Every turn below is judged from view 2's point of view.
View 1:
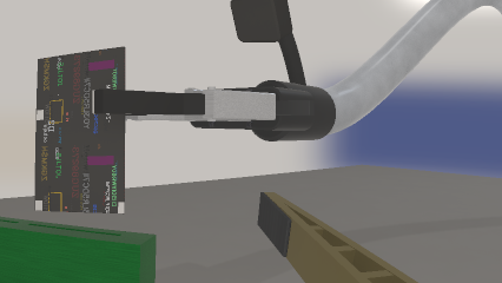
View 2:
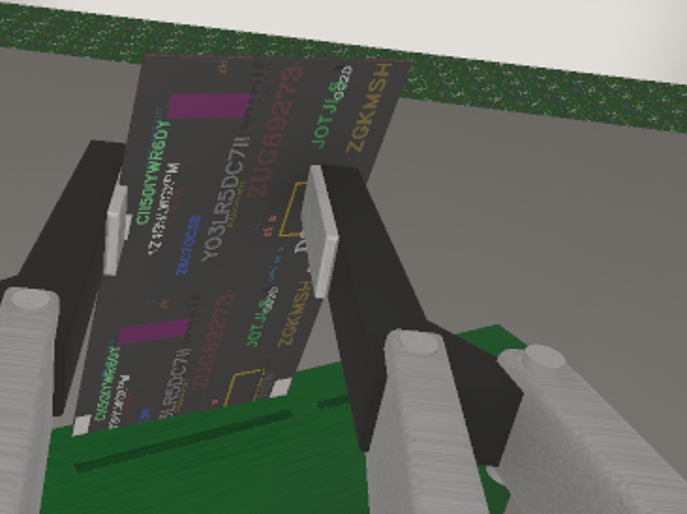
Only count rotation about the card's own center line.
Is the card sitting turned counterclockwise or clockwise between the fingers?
Counterclockwise
